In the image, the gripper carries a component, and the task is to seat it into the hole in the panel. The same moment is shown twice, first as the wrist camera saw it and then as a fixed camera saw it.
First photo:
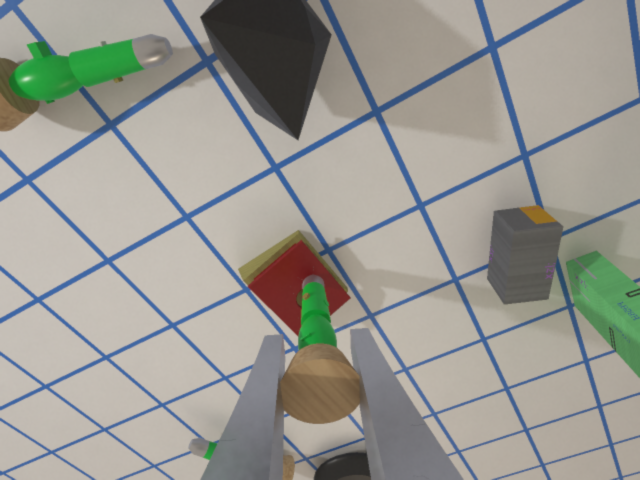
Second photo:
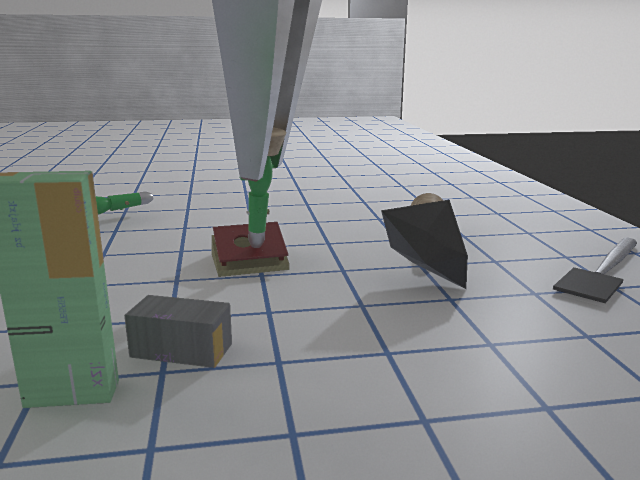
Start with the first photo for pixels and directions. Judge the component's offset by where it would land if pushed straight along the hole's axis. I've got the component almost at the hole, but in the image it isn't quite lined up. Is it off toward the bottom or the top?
top

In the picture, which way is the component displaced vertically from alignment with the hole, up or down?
Up

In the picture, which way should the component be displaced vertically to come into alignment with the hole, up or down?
Down

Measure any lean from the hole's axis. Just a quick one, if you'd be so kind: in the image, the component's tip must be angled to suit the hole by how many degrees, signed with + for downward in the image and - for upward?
+6.2°

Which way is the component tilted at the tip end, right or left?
Right

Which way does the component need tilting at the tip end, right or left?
Left

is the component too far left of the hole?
no

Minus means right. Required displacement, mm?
2 mm
